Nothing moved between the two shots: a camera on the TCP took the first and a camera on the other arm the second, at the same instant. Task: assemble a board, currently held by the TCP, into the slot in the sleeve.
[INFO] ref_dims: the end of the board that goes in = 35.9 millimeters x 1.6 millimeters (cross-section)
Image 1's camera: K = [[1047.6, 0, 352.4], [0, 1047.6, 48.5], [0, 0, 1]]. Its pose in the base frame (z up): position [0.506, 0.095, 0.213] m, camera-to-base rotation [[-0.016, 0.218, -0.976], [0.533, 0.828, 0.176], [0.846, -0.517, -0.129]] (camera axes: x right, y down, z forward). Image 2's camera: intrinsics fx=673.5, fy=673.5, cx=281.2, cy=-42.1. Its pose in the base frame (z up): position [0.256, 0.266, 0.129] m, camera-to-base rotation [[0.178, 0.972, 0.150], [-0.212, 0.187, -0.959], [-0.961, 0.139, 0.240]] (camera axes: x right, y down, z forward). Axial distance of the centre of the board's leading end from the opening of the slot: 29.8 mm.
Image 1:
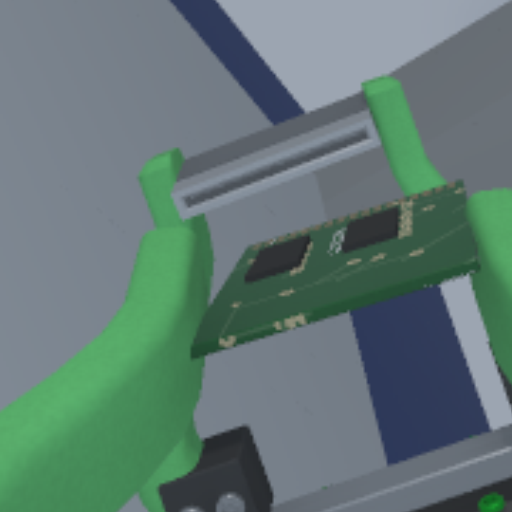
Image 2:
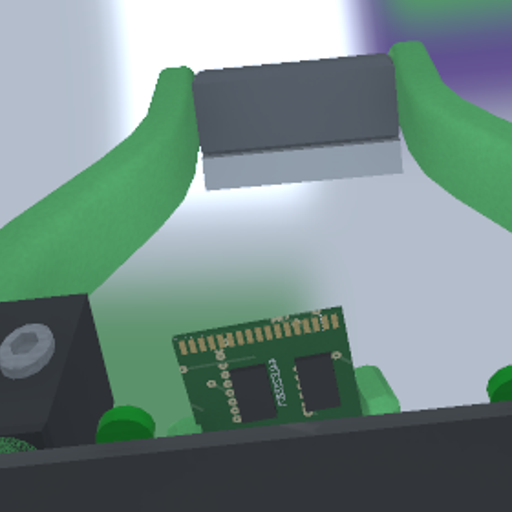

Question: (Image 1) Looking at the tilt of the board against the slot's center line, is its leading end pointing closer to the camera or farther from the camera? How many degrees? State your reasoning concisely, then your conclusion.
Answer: If it were straight, the board would be seen about 20° from end-on
It's seen about 14° from end-on
Its rear end leans 20 - 14 = 6° closer to the camera, so its leading end points farther from the camera
=> Farther, 6°
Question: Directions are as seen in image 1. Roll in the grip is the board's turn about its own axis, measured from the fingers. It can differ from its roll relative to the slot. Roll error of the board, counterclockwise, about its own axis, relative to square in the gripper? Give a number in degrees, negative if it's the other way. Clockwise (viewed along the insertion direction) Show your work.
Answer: Across its leading end, its midline runs from [249, 250] to [464, 183]
Square in the fingers, that would run from [244, 228] to [469, 207]
So it's rolled about 12° counterclockwise
=> 12
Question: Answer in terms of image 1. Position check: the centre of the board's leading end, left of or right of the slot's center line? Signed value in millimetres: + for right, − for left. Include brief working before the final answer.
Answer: Leading end at [355, 217], slot at [276, 169]
Gap along the axis ≈ 29.8 mm
Pushed straight in, it lands at [347, 163]
Its miss has a component of 71.6 px right
Scale that way ≈ 5.38 px/mm
Offset = 71.6 / 5.38 = 13.3 mm
=> 13.3
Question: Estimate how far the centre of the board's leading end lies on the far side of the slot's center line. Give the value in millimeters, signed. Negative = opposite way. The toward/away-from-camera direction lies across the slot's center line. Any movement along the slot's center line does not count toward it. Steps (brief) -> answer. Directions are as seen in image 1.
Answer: Image 1: leading end at [355, 217], slot at [276, 169]
Image 2: leading end at [257, 323], slot at [303, 175]
Let g be the gap along the axis, d the offset away from image 1's camera, and s the offset to the right in image 1
s ≈ 13.3 mm
In image 1 it looks 6.6 mm out along the axis: 0.29 g + 0.95 d - 0.11 s = 6.6
In image 2 it looks 28.0 mm out along the axis: 0.89 g + 0.44 d + 0.14 s = 28.0
Solving: g = 29.6 mm, d = -0.6 mm
=> -0.6
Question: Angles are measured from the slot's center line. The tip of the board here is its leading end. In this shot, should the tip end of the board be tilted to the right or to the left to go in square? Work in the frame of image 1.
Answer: It should be tilted to the left.
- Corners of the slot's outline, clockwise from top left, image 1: [183, 199], [365, 129], [369, 139], [187, 208]
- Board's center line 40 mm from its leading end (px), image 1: [334, 295]
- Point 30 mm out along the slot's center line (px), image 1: [271, 224]
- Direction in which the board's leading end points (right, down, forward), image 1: [0.07, -0.07, 0.99]
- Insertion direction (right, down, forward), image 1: [-0.05, -0.18, 0.98]
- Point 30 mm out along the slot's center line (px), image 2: [317, 306]
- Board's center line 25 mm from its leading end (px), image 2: [278, 411]
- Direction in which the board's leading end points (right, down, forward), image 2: [-0.18, -0.94, -0.30]
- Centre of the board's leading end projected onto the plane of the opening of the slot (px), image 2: [240, 190]
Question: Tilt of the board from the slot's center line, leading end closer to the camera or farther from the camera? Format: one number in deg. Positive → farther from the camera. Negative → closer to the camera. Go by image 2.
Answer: -8
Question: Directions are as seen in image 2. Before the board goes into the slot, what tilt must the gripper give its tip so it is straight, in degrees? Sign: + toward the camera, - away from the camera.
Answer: -8°
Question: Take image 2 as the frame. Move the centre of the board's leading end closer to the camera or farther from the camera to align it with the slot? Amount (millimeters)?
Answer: Farther, 2.8 mm
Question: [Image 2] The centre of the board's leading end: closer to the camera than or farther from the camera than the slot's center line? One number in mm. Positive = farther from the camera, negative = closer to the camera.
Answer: -2.8
